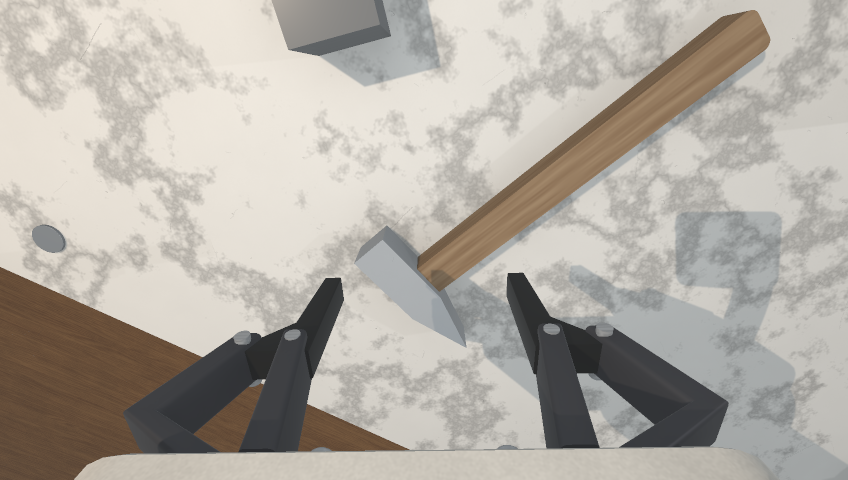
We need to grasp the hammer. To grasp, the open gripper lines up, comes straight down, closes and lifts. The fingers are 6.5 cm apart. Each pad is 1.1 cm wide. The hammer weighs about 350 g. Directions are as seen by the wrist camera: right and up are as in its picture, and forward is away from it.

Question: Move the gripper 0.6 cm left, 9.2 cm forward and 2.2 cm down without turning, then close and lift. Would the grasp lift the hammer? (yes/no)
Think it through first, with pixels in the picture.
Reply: Open fingertips: (363, 304) and (465, 301)
Their height above the table: 1.6 cm
Way in: clear.
The fingers overlap it by 0.8 cm from their tips.
Width at the pads: 3.1 cm
Once gripped, the pads press on it about 10° from head-on.
Weight: about 350 g
Center of mass: (429, 269), 2.2 cm horizontally from the middle of where it's gripped
The pads can hold that.
Answer: yes

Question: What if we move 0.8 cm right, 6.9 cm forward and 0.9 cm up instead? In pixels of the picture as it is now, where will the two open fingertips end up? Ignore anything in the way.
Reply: (382, 258) and (494, 255)

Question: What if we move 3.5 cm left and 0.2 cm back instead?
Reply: (253, 289) and (418, 285)
